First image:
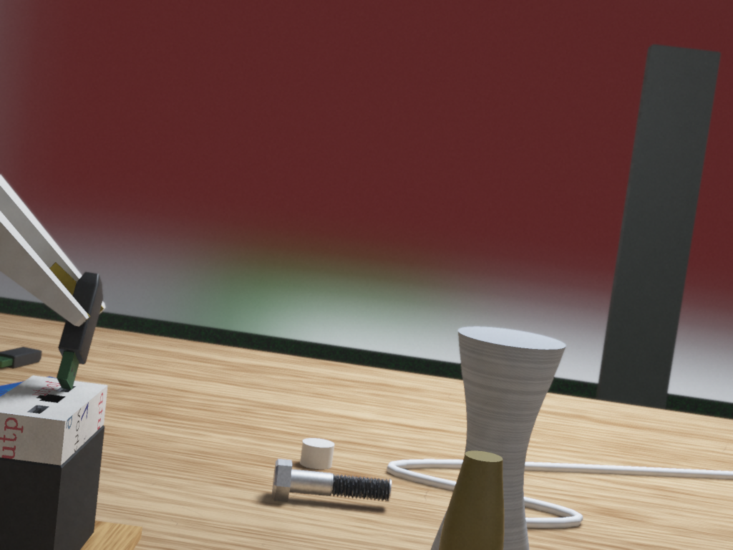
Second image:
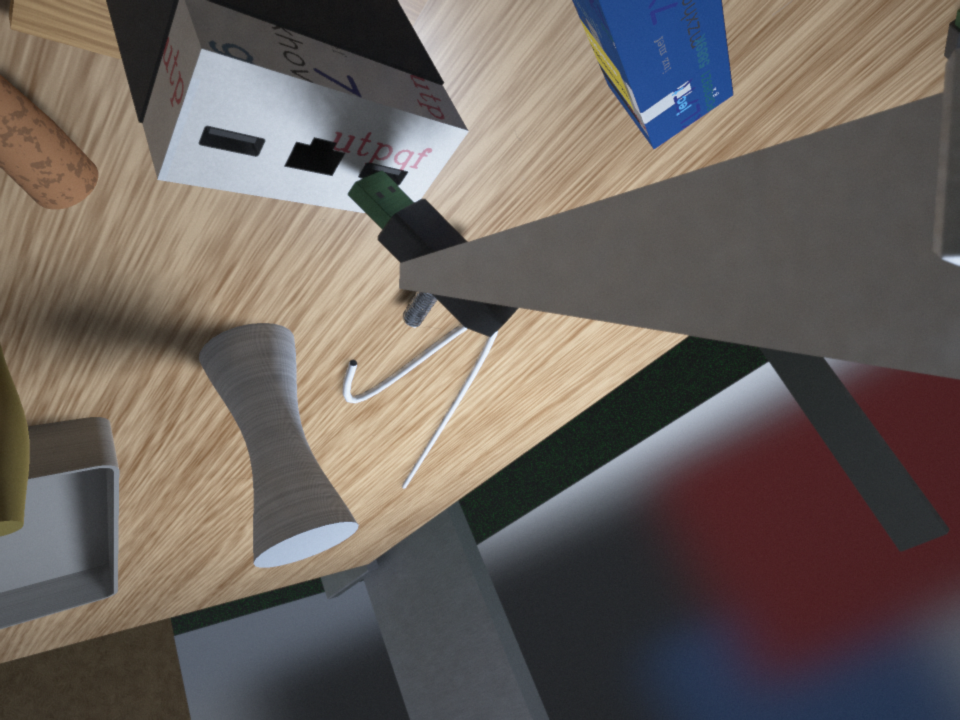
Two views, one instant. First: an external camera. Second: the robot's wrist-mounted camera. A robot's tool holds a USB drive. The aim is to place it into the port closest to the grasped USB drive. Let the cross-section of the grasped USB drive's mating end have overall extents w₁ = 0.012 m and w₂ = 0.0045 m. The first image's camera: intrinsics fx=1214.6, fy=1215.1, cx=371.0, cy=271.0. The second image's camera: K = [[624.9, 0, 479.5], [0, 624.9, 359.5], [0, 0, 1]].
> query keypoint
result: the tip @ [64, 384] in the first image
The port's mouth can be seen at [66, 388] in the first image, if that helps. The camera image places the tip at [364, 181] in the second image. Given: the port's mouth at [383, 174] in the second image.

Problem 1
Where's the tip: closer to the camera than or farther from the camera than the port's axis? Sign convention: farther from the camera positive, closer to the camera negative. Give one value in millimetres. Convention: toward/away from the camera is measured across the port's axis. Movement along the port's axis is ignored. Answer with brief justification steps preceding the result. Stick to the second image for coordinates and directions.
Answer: The second image: tip at [364, 181], port at [383, 174]
The first image: tip at [64, 384], port at [66, 388]
Let g be the gap along the axis, d the offset away from the second image's camera, and s the offset to the right in the second image
s ≈ -5.0 mm
In the second image it looks -0.3 mm out along the axis: 0.75 g + 0.66 d + 0.01 s = -0.3
In the first image it looks -0.9 mm across the axis (right is positive): 0.85 d - 0.53 s = -0.9
Solving: g = 3.3 mm, d = -4.2 mm
So: -4.2

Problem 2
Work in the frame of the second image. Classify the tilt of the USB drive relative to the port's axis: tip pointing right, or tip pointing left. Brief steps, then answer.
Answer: Tip at [364, 181]
30 mm back along its center line: [452, 270]
If it were straight, that would be at [408, 279]
The difference has a component of 45.0 px right
At about 4.29 px/mm, that's 45.0 / 4.29 = 10.5 mm
Its rear end leans asin(10.5 / 30) = 20° that way, so its tip points left
So: Left

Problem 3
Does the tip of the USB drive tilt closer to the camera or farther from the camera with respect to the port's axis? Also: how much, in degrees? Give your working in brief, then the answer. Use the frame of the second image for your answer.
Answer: If it were straight, the USB drive would be seen about 49° from end-on
It's seen about 75° from end-on
Its rear end leans 75 - 49 = 26° farther from the camera, so its tip points closer to the camera
So: 26° closer

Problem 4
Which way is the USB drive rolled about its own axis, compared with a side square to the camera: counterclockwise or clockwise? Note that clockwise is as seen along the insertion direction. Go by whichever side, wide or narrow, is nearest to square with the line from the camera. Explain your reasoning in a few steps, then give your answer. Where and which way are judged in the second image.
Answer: Across its tip, its midline runs from [360, 188] to [369, 175]
Square to the camera, that would run from [358, 188] to [371, 174]
So it's rolled about 34° counterclockwise
So: Counterclockwise

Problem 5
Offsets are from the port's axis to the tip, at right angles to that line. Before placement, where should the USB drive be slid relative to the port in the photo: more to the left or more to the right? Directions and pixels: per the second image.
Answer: It should be slid more to the right.
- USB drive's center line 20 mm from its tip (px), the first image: [76, 338]
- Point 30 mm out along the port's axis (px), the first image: [73, 316]
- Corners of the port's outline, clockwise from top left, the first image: [55, 391], [64, 384], [76, 386], [68, 392]
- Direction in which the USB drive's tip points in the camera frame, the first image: [-0.15, 0.89, -0.43]
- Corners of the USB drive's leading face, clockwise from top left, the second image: [354, 181], [382, 169], [373, 182], [346, 194]
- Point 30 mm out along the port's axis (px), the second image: [427, 267]
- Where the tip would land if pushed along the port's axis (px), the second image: [360, 172]
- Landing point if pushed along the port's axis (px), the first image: [63, 392]

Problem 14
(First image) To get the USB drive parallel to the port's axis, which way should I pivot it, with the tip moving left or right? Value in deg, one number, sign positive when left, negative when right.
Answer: -9

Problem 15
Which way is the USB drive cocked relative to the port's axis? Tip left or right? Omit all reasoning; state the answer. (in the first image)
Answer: Left
